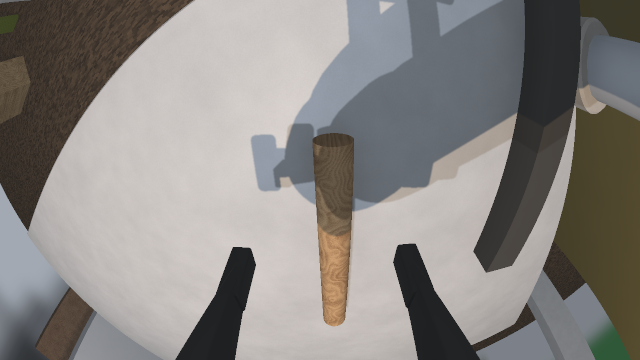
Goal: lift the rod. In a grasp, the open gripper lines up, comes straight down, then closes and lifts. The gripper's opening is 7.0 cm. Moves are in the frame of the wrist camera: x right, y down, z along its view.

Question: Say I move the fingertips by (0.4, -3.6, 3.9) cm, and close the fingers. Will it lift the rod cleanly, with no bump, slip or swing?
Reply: Yes

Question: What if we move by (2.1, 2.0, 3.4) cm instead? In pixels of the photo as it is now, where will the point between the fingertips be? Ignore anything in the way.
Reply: (355, 269)

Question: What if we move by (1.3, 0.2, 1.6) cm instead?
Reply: (346, 251)
